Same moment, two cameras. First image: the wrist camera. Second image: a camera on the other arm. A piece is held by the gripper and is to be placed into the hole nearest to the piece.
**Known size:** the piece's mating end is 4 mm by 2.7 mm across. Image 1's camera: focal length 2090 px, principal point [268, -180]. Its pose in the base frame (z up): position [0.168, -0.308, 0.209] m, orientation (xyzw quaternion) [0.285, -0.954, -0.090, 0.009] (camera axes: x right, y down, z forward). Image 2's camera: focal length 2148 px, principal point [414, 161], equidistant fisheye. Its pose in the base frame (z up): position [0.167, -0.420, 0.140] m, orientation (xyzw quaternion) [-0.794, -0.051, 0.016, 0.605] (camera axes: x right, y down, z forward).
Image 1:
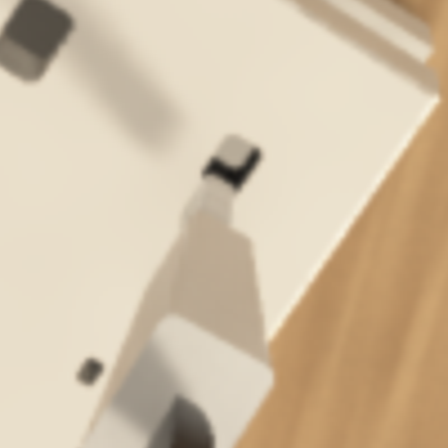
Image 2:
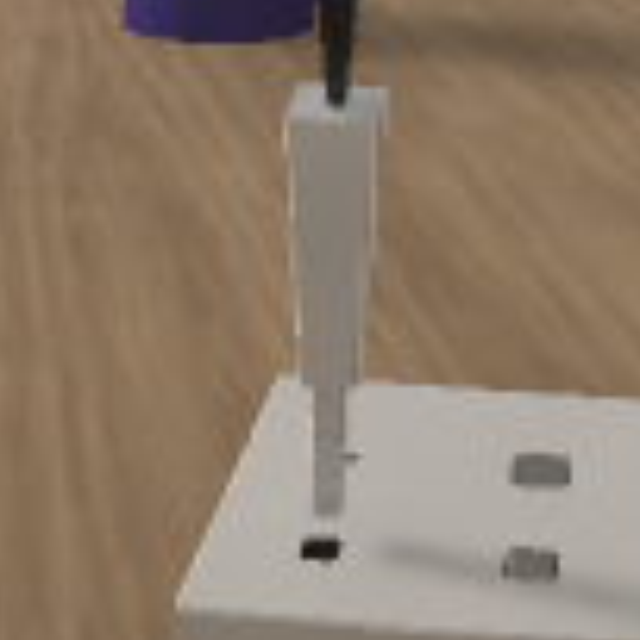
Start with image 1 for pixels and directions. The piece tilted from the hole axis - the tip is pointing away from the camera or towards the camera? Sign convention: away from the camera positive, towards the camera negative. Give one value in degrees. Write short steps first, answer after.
If it were straight, the piece would be seen about 21° from end-on
It's seen about 20° from end-on
Its tail end leans 21 - 20 = 1° towards the camera, so its tip points away from the camera
So: +1
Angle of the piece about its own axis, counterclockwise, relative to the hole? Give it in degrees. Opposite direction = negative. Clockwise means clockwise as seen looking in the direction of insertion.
+3
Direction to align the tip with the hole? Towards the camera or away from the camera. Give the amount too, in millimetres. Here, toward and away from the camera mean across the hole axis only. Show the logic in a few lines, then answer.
Image 1: tip at [209, 202], hole at [231, 165]
Image 2: tip at [327, 508], hole at [320, 548]
Let g be the gap along the axis, d the offset away from image 1's camera, and s the offset to the right in image 1
s ≈ -1.2 mm
In image 1 it looks 2.9 mm out along the axis: 0.34 g + 0.94 d + 0.01 s = 2.9
In image 2 it looks 3.5 mm out along the axis: 0.9 g + 0.42 d - 0.13 s = 3.5
Solving: g = 2.7 mm, d = 2.1 mm
So: 2.1 mm towards
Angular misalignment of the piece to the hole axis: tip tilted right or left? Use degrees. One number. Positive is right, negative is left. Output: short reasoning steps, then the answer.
Tip at [209, 202]
30 mm back along its center line: [179, 380]
If it were straight, that would be at [178, 383]
The difference has a component of 1.2 px right
At about 16.9 px/mm, that's 1.2 / 16.9 = 0.1 mm
Its tail end leans asin(0.1 / 30) = 0° that way
So: 0
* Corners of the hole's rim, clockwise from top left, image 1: [229, 129], [266, 152], [233, 200], [196, 177]
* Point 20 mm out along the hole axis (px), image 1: [216, 269]
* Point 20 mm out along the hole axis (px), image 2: [325, 326]
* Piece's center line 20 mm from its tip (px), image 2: [333, 286]
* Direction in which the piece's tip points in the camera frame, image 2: [-0.04, 0.96, 0.27]
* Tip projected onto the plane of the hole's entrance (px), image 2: [327, 536]
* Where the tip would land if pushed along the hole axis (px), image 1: [211, 189]
